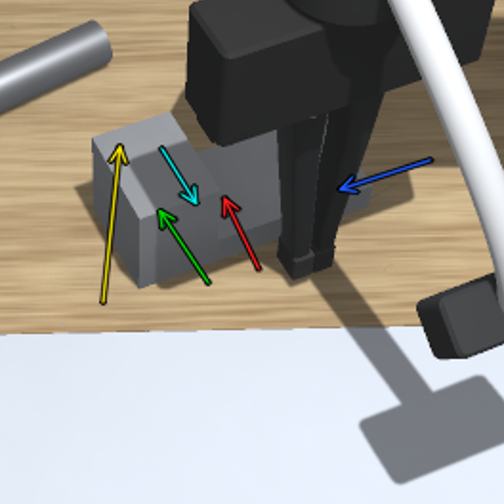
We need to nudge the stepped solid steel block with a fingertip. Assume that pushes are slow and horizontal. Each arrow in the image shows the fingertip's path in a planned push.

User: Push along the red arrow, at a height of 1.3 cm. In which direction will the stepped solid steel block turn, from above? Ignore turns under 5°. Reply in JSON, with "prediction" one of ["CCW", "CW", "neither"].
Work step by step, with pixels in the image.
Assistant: The push goes from (258, 269) to (224, 198).
In the image, it goes mostly up.
The center of mass is at (199, 193). Projected to the push's height, it's at (199, 203).
The push's line passes right of the center of mass.
Pushing up, right of the center of mass, turns it counterclockwise.
Answer: {"prediction": "CCW"}
